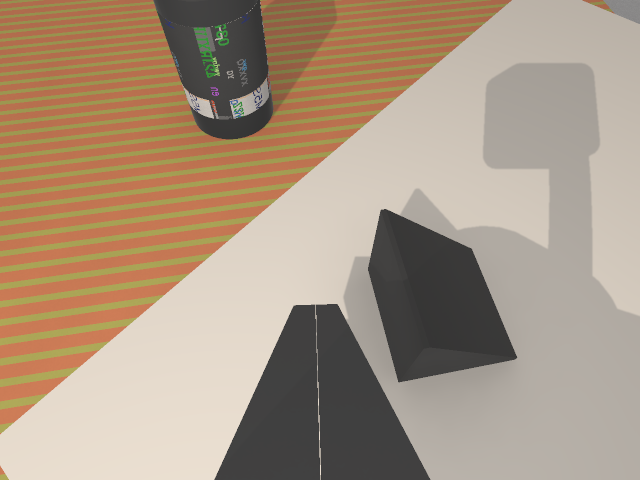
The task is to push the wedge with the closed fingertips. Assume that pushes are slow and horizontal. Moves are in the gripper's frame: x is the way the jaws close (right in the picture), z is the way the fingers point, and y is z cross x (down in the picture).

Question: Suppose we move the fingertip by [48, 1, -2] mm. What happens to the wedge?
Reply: It slides, and turns counterclockwise by about 35° (seen from above).

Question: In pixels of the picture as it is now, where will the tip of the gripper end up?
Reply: [463, 322]

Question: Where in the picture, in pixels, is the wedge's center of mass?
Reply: [429, 300]

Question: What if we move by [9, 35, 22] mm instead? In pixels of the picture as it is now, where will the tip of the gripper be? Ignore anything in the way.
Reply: [338, 359]

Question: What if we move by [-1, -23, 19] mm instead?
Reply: [312, 234]

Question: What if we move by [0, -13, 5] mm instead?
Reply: [314, 279]

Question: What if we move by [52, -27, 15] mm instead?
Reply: [467, 222]
